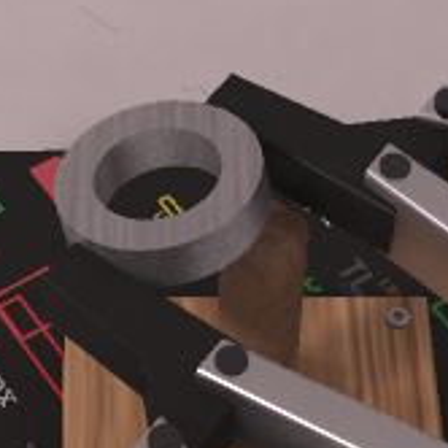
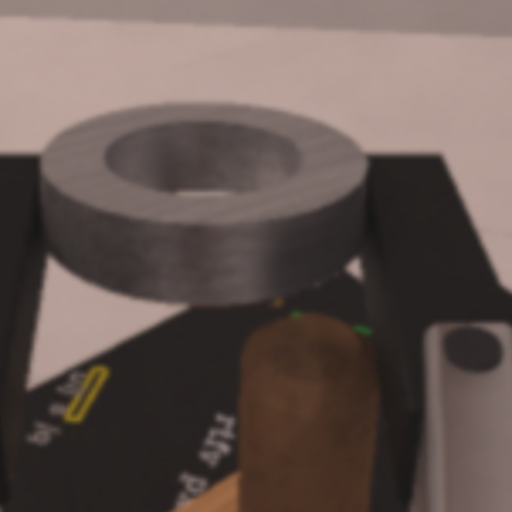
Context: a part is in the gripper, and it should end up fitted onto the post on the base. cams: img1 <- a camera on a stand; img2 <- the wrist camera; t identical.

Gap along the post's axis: 4.9 mm
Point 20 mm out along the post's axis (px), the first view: (270, 137)
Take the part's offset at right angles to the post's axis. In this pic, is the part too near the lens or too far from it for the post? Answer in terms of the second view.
Too far
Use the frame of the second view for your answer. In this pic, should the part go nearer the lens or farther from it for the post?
Nearer
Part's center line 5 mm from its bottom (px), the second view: (203, 182)
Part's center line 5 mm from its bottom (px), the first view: (160, 186)
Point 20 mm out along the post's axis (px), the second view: (323, 169)
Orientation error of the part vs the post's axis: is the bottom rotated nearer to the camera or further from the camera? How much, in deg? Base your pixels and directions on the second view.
Nearer, 14°
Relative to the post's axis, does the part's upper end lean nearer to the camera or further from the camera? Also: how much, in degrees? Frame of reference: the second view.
Further, 14°
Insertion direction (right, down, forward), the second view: [0.00, 0.86, 0.52]
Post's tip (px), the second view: (312, 347)
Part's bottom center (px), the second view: (203, 230)
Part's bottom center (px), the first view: (167, 211)
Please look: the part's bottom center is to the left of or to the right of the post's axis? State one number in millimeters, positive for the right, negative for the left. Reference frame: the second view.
-10.4
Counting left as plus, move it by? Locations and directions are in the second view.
-10.4 mm
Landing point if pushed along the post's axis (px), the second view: (203, 269)
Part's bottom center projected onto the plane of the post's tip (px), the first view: (166, 230)
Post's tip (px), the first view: (265, 222)
